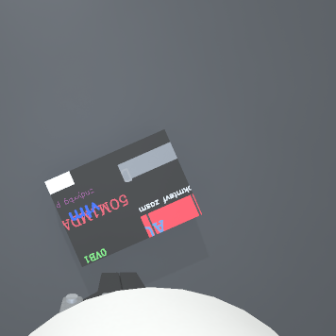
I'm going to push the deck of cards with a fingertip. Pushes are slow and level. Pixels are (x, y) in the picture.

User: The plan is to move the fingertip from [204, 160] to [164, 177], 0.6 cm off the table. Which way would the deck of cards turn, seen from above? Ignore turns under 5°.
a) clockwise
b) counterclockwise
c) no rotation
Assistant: c
